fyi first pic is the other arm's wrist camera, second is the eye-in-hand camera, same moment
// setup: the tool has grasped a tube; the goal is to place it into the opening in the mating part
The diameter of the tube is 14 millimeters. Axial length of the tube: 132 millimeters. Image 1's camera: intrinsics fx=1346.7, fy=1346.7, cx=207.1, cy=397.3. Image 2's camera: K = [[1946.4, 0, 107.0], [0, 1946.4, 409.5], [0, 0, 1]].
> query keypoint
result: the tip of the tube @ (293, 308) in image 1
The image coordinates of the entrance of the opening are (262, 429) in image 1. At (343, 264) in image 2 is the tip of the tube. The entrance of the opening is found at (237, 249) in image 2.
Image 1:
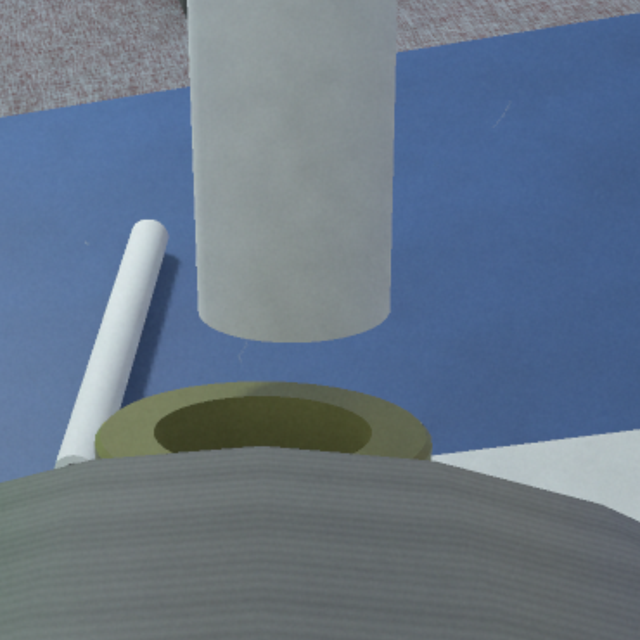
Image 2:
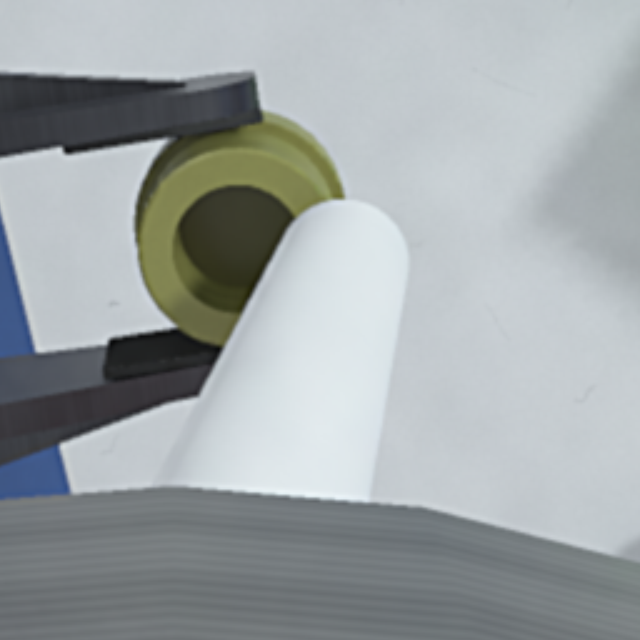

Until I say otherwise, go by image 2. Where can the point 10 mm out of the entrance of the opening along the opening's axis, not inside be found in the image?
(235, 267)
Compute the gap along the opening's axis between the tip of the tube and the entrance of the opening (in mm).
5.5 mm
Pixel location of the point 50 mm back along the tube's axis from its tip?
(303, 378)
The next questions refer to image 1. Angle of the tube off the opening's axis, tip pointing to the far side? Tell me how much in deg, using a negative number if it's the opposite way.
+5
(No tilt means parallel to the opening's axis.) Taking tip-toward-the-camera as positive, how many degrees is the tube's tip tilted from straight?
-5 degrees
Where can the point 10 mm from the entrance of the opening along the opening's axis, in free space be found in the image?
(262, 282)
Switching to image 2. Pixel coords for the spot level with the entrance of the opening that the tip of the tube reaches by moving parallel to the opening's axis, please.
(341, 254)
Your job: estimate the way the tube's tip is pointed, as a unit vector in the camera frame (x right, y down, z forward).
[0.18, -0.26, 0.95]
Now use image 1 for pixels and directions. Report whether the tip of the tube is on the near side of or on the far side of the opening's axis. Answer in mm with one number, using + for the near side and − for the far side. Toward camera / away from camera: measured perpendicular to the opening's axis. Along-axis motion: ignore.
-11.2
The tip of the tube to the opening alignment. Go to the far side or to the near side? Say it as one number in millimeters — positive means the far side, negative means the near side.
-11.2
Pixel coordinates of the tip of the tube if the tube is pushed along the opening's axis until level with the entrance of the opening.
(293, 379)
